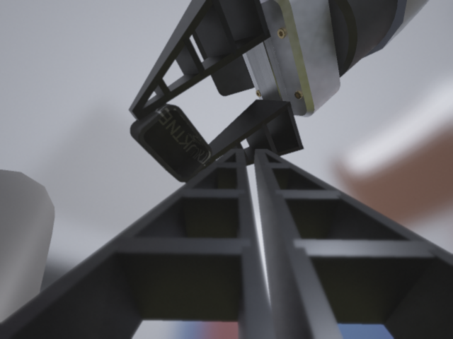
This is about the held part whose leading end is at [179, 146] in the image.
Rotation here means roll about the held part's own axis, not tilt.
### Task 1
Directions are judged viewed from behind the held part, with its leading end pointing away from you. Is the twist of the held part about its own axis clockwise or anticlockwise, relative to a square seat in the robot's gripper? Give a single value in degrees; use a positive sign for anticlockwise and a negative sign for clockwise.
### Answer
-7

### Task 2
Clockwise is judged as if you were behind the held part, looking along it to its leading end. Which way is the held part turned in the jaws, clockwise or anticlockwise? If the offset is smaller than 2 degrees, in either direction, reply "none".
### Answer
Clockwise

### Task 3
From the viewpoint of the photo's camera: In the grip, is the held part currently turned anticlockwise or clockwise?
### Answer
Anticlockwise

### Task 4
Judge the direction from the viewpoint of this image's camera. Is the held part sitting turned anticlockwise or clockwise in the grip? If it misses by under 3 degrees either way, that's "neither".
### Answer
Anticlockwise
